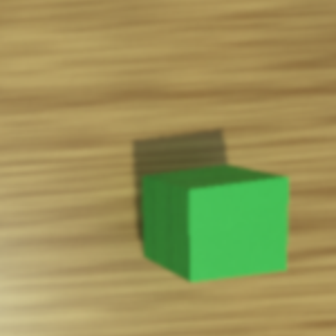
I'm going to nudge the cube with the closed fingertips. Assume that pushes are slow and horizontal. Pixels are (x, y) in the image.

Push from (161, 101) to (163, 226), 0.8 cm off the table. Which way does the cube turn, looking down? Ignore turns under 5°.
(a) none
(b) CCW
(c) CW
b
